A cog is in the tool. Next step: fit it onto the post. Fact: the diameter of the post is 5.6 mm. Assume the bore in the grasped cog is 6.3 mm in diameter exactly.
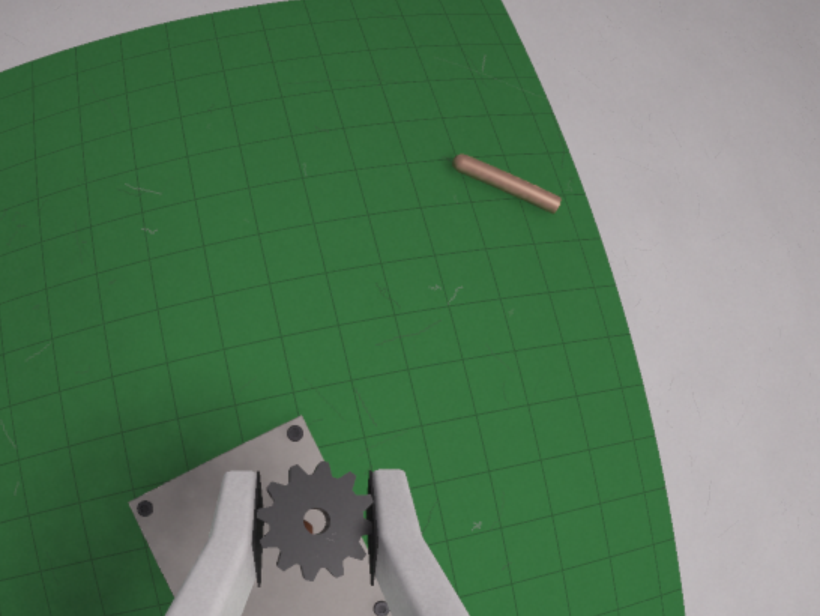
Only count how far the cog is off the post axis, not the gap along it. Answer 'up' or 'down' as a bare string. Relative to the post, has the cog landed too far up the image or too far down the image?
up
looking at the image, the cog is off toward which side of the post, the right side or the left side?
the right side
